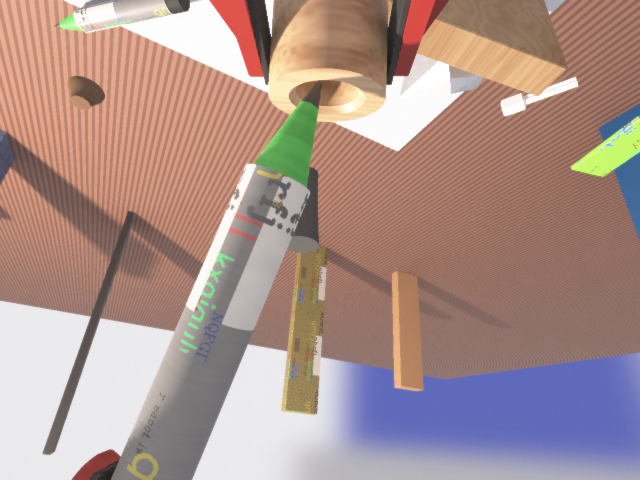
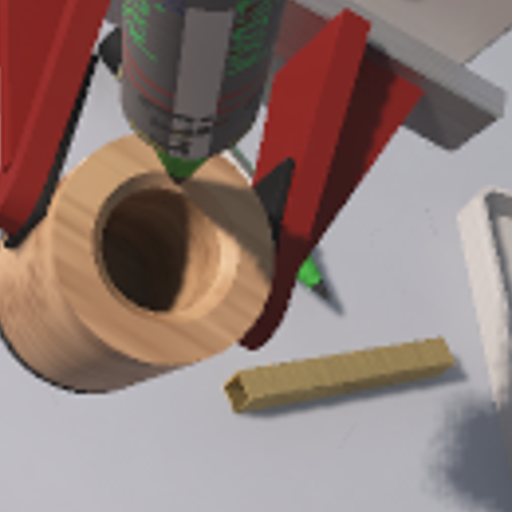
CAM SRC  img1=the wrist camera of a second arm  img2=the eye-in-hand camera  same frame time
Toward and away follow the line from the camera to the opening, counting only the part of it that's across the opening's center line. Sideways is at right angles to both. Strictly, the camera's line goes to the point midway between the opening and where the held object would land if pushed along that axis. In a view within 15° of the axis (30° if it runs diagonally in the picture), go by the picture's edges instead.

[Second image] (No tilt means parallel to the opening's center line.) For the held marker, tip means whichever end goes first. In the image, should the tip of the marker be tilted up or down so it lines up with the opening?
up

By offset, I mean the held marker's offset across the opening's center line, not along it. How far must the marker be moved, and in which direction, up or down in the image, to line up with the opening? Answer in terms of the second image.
7 mm down

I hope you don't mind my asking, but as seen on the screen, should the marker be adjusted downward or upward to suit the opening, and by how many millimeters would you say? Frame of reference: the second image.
Downward, 7 mm

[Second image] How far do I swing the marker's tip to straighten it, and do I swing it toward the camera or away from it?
11°, toward the camera

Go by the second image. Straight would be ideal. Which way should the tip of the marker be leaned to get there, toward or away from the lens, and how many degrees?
Toward the lens, 11°

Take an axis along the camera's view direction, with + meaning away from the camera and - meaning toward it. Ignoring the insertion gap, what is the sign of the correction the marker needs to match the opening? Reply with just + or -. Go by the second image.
-

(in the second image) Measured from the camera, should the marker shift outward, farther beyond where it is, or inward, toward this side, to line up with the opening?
Inward
